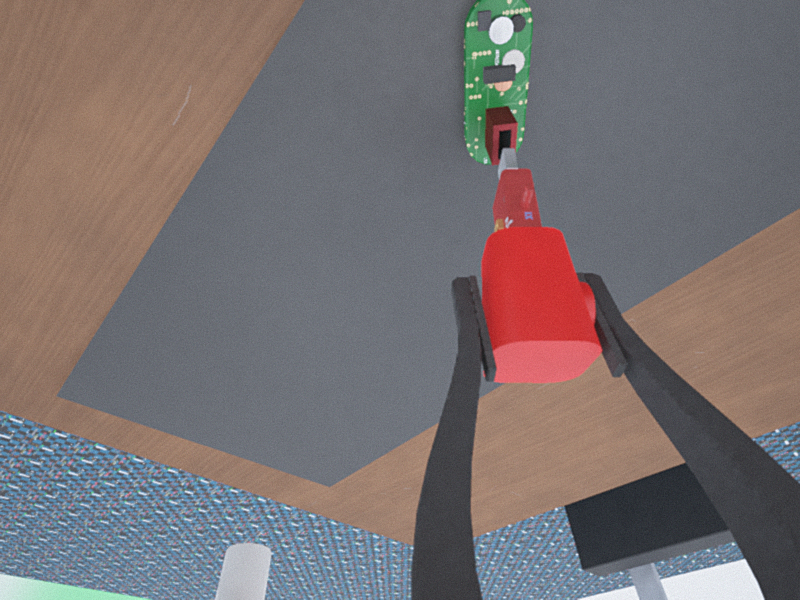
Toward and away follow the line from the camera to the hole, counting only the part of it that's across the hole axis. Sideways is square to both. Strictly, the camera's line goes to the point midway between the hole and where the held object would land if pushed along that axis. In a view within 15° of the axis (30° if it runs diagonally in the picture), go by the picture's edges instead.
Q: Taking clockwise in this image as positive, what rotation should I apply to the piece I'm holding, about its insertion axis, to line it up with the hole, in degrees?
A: -5°
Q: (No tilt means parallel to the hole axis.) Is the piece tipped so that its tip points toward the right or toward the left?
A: Its tip points toward the right.
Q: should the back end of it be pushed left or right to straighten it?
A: right
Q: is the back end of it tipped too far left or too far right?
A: left
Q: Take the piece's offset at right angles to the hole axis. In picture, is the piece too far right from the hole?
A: No
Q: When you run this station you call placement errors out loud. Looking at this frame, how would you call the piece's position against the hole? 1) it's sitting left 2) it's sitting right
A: 1
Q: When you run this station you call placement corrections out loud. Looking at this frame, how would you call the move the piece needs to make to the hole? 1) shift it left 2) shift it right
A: 2
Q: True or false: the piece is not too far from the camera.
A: False
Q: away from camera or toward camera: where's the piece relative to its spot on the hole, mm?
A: away from camera, 1.9 mm
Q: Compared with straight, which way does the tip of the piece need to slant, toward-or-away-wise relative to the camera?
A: Away from the camera
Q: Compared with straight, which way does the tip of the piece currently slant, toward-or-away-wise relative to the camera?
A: Toward the camera
